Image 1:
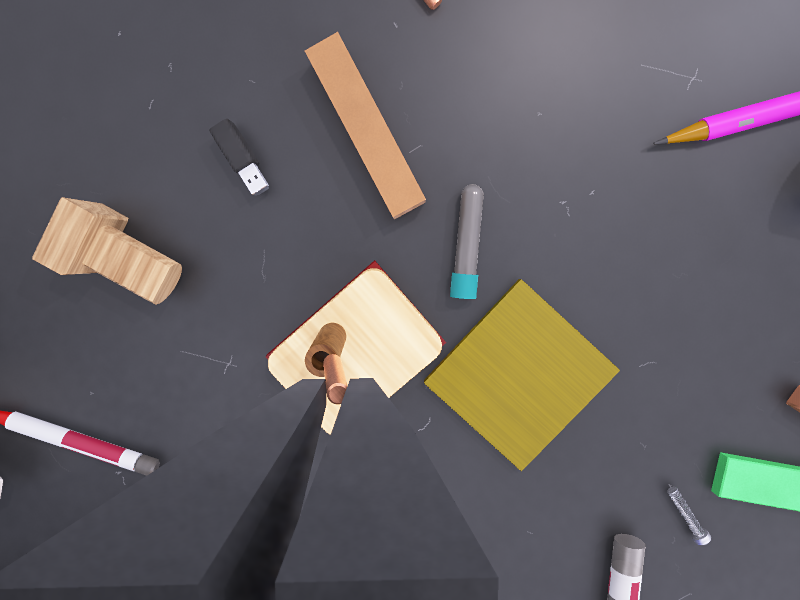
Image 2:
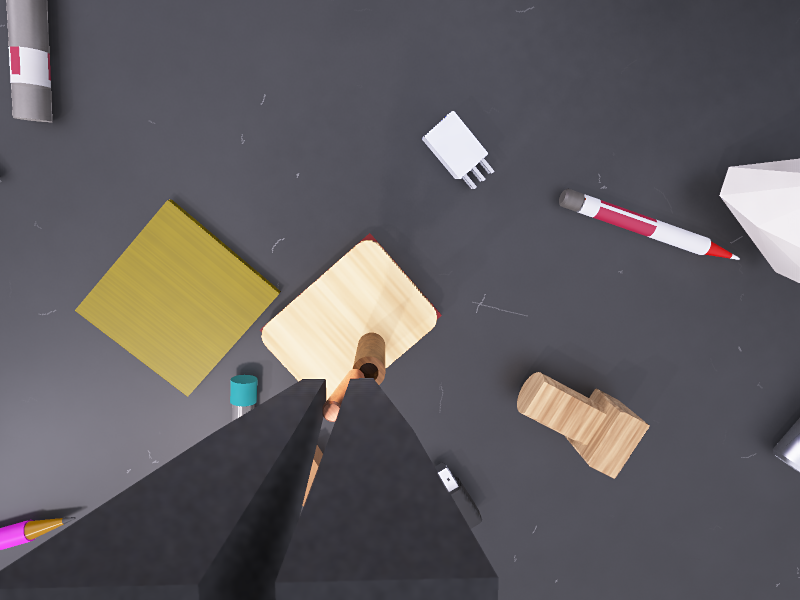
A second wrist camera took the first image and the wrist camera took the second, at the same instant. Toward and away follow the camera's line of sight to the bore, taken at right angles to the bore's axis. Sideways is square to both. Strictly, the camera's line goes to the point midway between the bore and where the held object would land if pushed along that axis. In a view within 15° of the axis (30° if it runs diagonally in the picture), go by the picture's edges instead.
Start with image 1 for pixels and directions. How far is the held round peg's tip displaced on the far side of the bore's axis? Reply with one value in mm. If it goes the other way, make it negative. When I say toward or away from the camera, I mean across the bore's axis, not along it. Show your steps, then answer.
Image 1: tip at [332, 362], bore at [321, 360]
Image 2: tip at [355, 377], bore at [368, 372]
Let g be the gap along the axis, d the offset away from image 1's camera, and s the offset to the right in image 1
s ≈ 4.1 mm
In image 1 it looks -1.0 mm out along the axis: 0.28 g + 0.96 d - 0.03 s = -1.0
In image 2 it looks 2.2 mm out along the axis: 0.28 g - 0.92 d - 0.27 s = 2.2
Solving: g = 4.5 mm, d = -2.2 mm
Final answer: -2.2

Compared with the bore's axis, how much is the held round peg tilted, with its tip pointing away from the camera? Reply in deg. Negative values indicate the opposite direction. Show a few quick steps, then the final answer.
Tip at [332, 362]
30 mm back along its center line: [337, 387]
If it were straight, that would be at [323, 387]
The difference has a component of 5.1 px towards the camera
At about 3.11 px/mm, that's 5.1 / 3.11 = 1.6 mm
Its rear end leans asin(1.6 / 30) = 3° that way, so its tip points away from the camera
Final answer: +3

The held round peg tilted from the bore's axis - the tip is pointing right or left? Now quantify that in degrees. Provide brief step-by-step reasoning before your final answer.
Tip at [332, 362]
30 mm back along its center line: [337, 387]
If it were straight, that would be at [323, 387]
The difference has a component of 12.5 px right
At about 3.22 px/mm, that's 12.5 / 3.22 = 3.9 mm
Its rear end leans asin(3.9 / 30) = 7° that way, so its tip points left
Final answer: left, 7 deg
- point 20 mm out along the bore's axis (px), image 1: [314, 376]
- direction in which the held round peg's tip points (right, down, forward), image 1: [-0.16, -0.14, 0.98]
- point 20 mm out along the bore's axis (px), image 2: [366, 389]
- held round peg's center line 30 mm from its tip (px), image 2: [337, 404]
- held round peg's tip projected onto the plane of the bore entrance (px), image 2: [356, 373]
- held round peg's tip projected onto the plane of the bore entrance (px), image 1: [333, 359]
